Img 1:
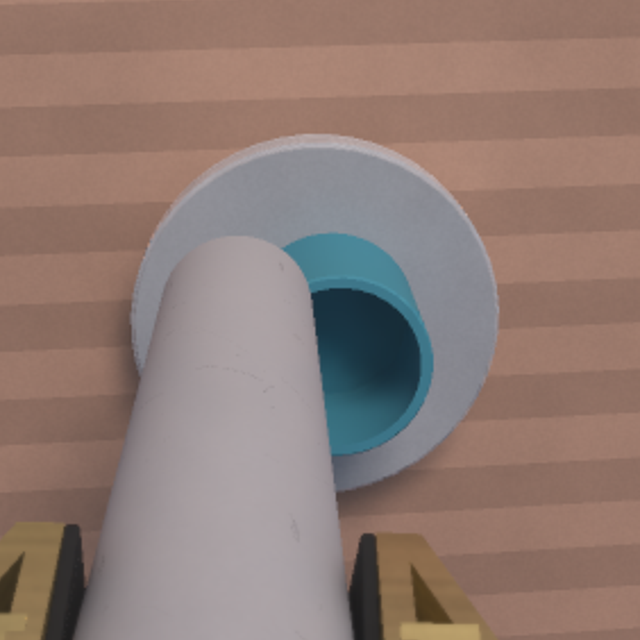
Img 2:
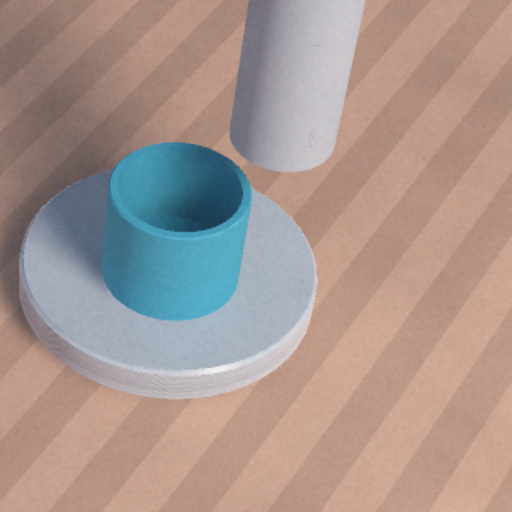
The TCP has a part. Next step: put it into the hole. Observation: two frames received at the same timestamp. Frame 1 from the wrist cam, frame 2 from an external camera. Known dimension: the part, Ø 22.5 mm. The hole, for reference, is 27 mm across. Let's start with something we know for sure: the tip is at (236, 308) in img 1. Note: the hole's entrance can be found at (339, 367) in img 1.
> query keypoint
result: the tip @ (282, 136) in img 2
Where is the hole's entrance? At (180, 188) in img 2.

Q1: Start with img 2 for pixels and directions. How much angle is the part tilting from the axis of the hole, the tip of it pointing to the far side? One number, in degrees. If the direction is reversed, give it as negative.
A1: 0

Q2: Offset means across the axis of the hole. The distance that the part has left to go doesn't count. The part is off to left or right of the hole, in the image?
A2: Right

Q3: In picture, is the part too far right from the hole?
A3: Yes

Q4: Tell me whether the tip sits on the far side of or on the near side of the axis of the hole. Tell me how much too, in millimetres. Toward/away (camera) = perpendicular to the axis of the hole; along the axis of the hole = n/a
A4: Far side, 9 mm
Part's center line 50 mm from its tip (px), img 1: (226, 468)
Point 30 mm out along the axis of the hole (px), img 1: (353, 454)
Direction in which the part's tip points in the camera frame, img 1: [-0.08, -0.16, 0.98]
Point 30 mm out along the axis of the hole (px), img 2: (194, 76)
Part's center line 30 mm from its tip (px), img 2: (303, 19)
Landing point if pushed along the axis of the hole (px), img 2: (275, 175)
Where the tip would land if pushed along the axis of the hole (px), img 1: (238, 284)

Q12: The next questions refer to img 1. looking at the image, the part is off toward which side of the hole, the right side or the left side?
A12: the left side

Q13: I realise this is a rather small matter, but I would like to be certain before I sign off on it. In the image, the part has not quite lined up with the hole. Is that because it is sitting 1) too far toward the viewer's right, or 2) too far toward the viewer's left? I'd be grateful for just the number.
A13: 2
